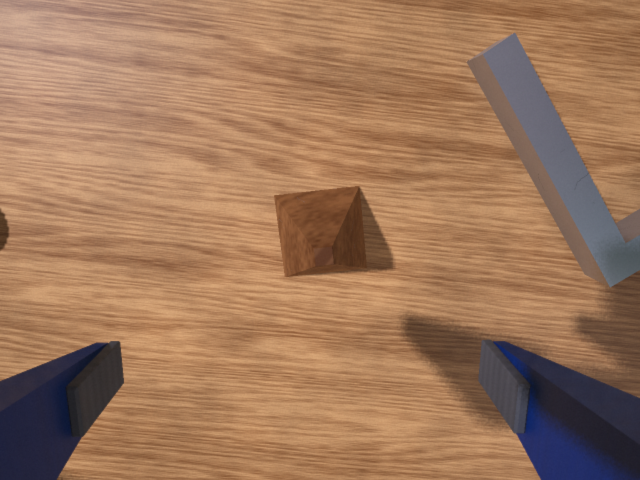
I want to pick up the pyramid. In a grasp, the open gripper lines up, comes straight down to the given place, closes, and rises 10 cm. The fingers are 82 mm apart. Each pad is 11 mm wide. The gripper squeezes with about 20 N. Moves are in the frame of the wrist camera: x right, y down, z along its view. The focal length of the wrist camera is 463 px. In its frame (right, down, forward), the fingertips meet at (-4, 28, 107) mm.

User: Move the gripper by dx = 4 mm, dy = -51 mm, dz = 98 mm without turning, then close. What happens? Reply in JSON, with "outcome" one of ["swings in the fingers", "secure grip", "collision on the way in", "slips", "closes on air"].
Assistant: {"outcome": "closes on air"}

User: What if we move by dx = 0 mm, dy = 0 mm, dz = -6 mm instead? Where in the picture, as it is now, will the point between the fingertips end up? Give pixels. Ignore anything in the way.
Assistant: (301, 368)

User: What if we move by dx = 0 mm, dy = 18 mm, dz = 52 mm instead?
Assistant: (308, 374)

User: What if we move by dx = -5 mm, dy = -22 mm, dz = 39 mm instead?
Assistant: (290, 258)

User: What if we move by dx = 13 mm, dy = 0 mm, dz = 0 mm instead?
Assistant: (358, 360)

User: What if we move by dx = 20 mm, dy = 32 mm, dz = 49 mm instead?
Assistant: (367, 416)

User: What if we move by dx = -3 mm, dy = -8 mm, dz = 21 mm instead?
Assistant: (292, 312)

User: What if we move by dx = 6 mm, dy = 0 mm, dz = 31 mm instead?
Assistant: (325, 333)

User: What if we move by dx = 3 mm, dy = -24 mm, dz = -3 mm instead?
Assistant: (313, 256)
